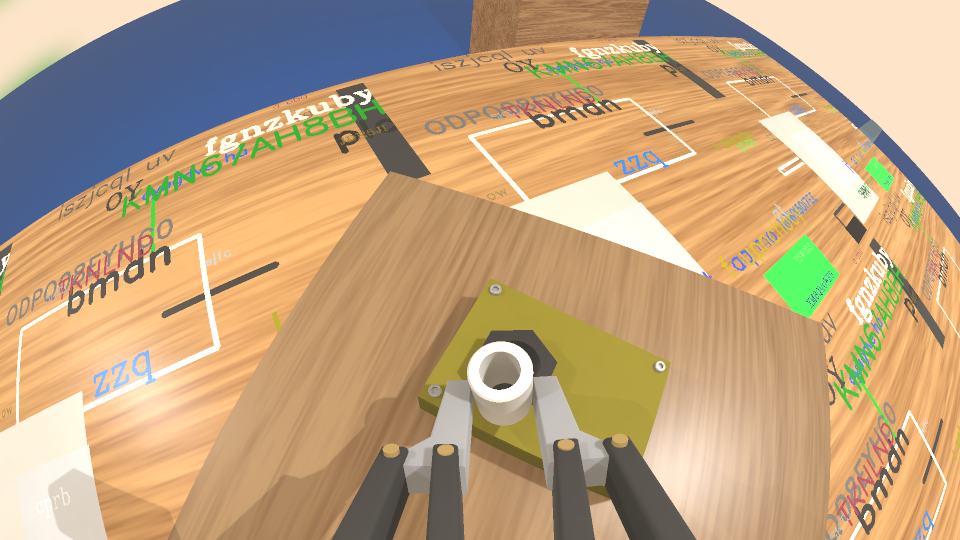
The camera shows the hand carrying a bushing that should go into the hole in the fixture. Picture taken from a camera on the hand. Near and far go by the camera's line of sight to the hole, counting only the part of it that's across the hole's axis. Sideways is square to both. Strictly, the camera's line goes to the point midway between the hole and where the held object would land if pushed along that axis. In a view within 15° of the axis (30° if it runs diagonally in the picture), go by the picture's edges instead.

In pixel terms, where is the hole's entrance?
(515, 363)
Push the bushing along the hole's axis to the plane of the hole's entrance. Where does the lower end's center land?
(502, 403)
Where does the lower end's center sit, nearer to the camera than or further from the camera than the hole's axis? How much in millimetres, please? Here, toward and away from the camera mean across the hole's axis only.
Nearer, 18.4 mm
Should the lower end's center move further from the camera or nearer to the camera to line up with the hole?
Further
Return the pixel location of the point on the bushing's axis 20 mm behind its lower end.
(501, 381)
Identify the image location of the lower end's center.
(504, 399)
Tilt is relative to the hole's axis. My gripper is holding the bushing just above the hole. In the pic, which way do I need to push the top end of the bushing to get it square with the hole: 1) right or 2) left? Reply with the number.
1
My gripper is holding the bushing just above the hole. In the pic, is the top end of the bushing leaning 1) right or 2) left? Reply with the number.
2
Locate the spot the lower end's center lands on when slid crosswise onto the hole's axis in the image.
(517, 359)
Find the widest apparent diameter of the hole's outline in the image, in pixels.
52 px
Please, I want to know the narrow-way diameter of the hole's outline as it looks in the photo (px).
47 px
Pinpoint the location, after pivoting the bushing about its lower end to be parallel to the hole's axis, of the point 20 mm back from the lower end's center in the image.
(512, 382)
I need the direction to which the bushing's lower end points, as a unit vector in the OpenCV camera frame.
[0.10, 0.59, 0.80]
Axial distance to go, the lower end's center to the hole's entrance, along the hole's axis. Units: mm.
5.4 mm
